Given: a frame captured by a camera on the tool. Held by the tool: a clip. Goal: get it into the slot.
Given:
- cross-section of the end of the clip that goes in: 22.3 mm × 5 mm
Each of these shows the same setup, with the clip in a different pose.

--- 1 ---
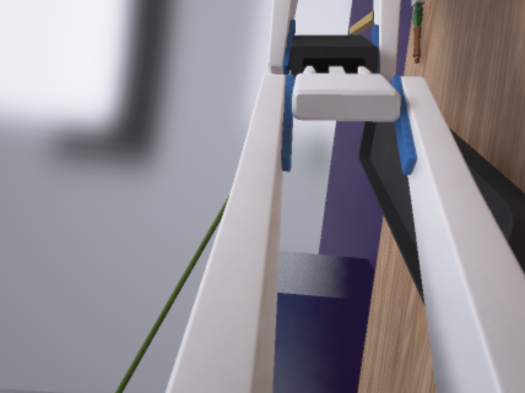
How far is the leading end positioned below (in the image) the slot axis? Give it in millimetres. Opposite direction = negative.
0.4

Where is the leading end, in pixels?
[335, 73]

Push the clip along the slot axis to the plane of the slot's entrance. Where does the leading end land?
[333, 67]

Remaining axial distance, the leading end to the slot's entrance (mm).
Unclear from nearly end-on: about 4 to 19 mm. A look from the side would help.

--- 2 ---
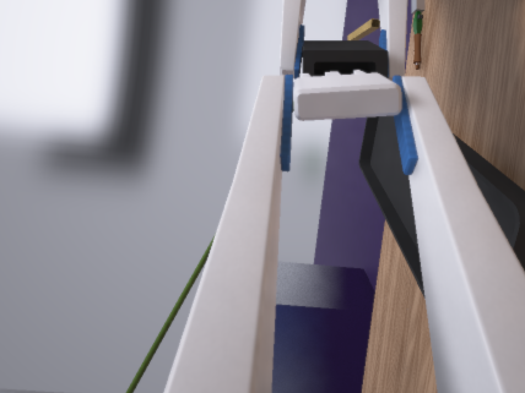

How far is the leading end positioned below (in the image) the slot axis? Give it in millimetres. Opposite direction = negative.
0.6

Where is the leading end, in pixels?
[331, 78]

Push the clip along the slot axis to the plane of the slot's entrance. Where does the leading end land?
[328, 71]

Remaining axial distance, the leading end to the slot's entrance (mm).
Unclear from nearly end-on: about 7 to 23 mm. A look from the side would help.
